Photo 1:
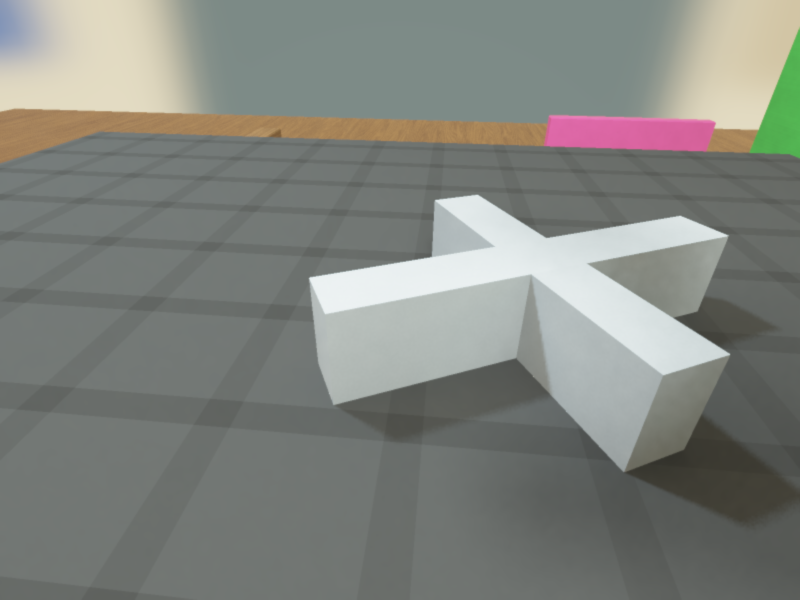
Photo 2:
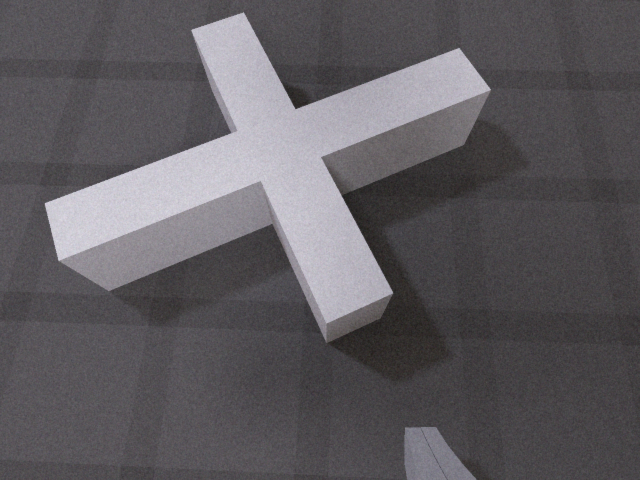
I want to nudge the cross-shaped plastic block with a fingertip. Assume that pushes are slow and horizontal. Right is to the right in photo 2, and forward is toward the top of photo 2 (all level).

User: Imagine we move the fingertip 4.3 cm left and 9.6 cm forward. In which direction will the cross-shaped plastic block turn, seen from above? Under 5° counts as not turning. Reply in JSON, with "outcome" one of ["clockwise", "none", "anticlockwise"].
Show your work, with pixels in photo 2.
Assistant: The push goes from [419, 442] to [283, 163].
In photo 2, it goes mostly up.
The center of mass is at [283, 170].
The push's line passes through the center of mass.
Pushing up, through the center of mass, slides it with almost no turn.
Answer: {"outcome": "none"}

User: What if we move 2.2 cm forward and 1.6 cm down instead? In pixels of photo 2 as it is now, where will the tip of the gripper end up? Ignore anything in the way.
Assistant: [405, 370]
